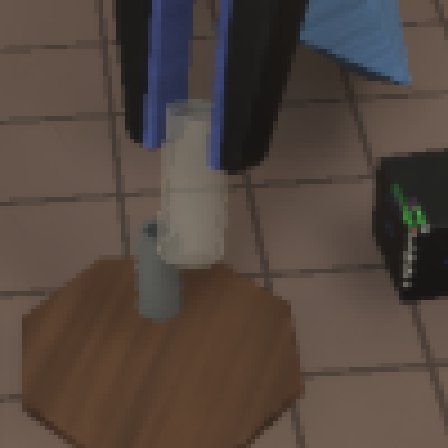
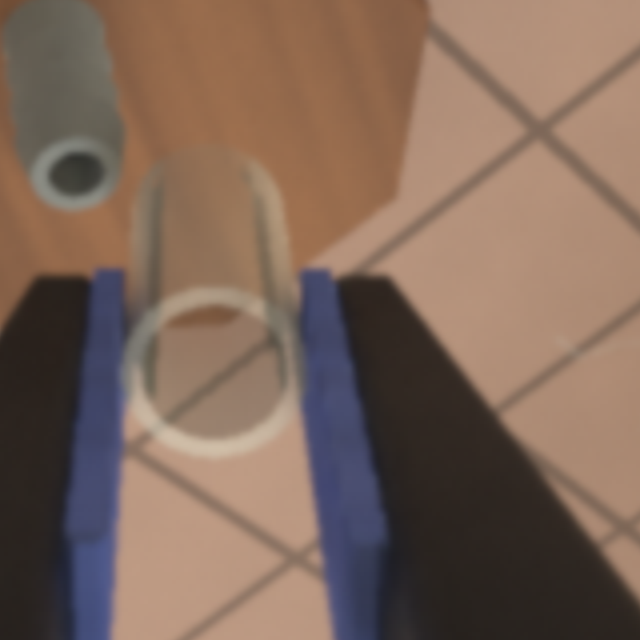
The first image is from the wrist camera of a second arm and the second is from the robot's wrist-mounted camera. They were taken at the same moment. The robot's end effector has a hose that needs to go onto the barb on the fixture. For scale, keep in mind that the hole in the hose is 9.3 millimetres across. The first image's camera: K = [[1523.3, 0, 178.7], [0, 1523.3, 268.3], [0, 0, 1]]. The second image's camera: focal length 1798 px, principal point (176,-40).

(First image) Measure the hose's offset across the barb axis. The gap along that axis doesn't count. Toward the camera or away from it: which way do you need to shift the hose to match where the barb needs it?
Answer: Away

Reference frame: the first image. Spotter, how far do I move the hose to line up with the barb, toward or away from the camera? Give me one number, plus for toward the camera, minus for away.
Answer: -8.8 mm

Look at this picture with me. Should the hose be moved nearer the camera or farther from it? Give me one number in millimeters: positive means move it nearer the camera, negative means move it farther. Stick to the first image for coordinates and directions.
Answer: -8.8 mm

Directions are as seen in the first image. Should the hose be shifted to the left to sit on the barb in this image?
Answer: Yes

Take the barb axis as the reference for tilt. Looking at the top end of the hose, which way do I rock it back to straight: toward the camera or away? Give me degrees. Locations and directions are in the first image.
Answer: Toward the camera, 19.7°

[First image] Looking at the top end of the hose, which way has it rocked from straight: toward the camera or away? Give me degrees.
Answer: Away from the camera, 19.7°

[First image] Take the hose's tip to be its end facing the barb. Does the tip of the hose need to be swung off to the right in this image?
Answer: Yes.

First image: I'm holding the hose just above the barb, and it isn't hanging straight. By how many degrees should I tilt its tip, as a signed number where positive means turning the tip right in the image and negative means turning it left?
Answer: 4.2°

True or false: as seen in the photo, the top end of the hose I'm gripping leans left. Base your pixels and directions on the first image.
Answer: False
